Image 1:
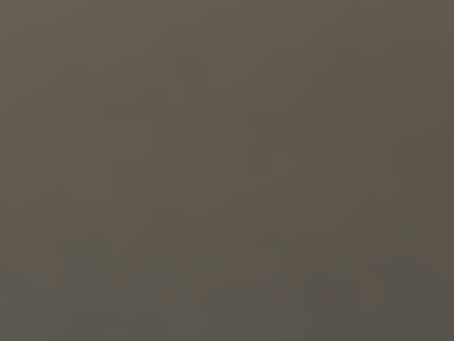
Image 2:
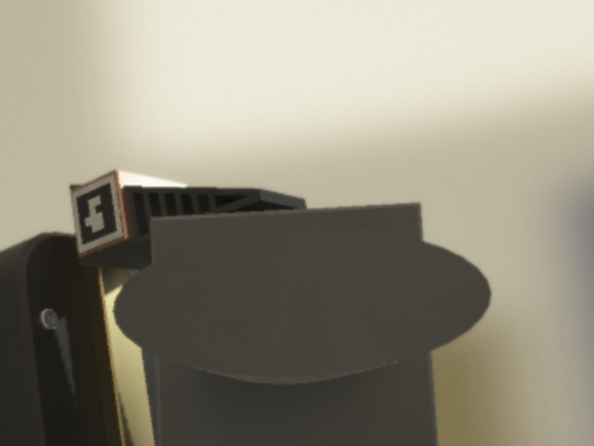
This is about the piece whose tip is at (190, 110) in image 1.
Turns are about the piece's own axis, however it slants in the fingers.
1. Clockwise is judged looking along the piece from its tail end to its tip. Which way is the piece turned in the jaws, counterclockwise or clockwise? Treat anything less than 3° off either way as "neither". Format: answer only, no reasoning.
Counterclockwise

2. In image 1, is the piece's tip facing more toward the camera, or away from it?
Away
